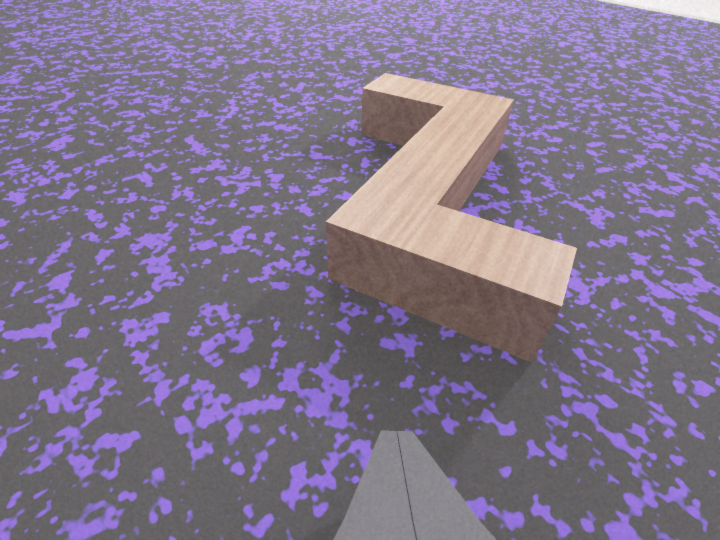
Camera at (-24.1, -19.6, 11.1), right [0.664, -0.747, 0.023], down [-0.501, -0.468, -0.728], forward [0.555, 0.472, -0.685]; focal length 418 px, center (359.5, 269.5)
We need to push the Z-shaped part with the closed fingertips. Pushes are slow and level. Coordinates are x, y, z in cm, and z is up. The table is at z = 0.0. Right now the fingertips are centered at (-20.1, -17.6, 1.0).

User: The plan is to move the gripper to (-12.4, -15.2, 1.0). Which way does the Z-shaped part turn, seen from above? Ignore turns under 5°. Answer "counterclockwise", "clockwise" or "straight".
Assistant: counterclockwise
